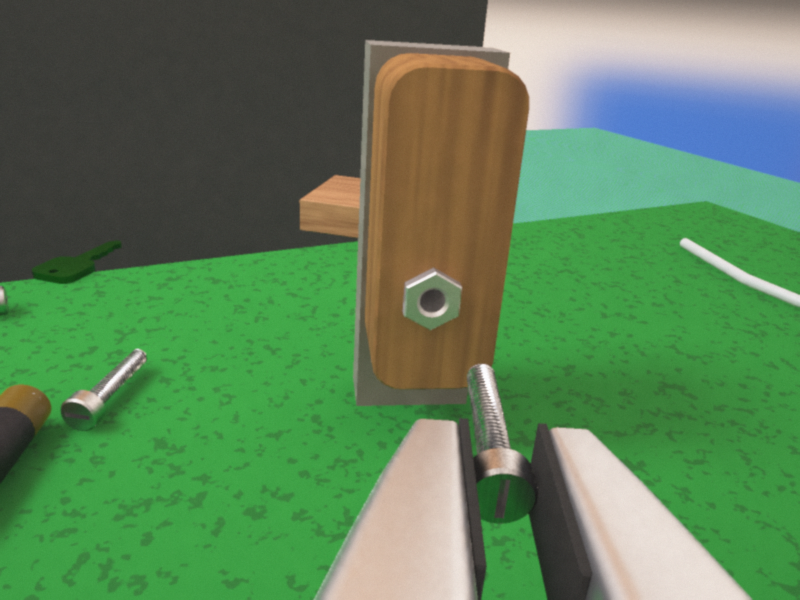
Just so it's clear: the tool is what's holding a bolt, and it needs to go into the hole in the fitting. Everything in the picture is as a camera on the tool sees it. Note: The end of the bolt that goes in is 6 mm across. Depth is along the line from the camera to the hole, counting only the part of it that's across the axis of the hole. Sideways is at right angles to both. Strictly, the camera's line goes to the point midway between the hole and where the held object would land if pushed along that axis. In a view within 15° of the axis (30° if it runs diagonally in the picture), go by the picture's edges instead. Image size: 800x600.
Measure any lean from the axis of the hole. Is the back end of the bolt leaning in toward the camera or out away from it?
toward

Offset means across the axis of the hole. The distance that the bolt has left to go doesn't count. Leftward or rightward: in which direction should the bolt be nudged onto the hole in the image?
Leftward

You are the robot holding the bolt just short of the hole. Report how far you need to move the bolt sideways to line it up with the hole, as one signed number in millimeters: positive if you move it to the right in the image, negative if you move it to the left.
-3.5 mm

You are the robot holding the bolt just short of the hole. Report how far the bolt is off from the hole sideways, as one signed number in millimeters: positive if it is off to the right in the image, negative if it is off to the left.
+3.5 mm

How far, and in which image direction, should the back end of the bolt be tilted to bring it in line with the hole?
8° to the right

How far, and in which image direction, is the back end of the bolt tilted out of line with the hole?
8° to the left

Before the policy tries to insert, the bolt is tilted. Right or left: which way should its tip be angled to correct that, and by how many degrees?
Left, 8 degrees
